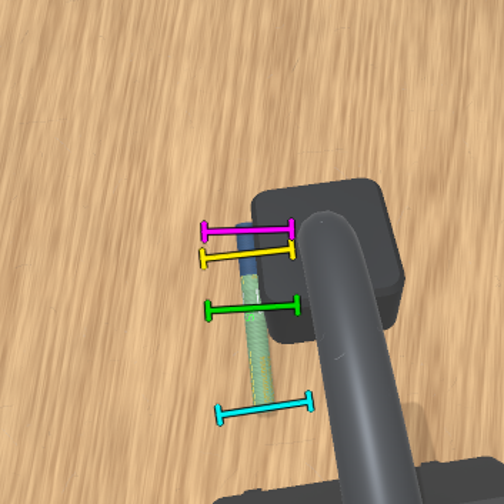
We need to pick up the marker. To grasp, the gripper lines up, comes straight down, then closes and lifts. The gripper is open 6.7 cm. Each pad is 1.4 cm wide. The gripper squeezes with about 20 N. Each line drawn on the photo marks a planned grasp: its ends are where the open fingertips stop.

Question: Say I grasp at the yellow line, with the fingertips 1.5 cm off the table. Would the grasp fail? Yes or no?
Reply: Yes
